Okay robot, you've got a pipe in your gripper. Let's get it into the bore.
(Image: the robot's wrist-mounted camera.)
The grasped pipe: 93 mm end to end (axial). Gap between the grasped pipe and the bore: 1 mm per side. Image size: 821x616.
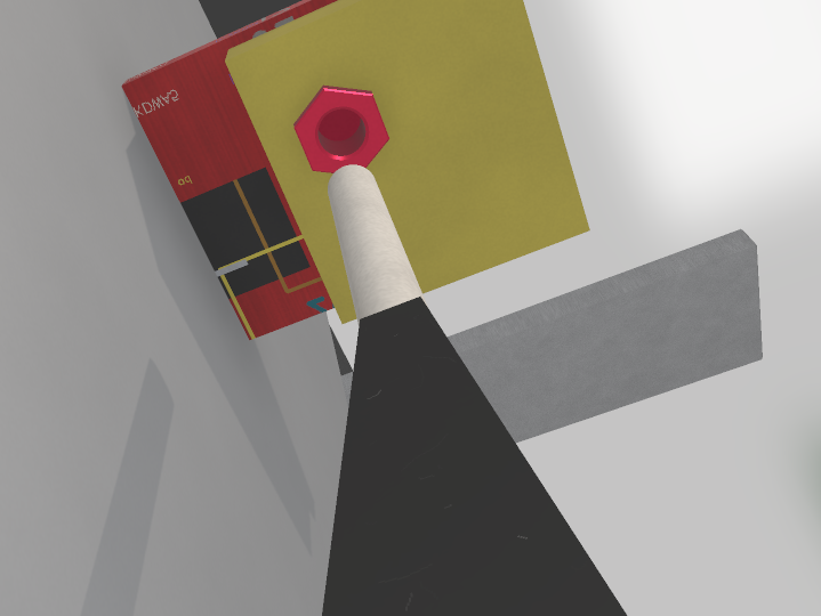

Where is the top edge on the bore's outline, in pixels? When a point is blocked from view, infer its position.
(342, 109)
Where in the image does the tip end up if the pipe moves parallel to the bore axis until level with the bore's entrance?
(338, 135)
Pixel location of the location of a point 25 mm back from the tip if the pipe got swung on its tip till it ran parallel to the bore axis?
(362, 230)
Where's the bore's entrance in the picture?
(342, 133)
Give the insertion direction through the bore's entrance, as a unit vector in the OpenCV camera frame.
[0.00, -0.43, 0.90]
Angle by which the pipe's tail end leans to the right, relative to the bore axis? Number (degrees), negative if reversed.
1
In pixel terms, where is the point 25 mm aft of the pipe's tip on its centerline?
(365, 229)
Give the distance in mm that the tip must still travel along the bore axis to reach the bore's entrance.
Hard to tell when looking along the axis: probably 28 to 51 mm. A look from the side would settle it.
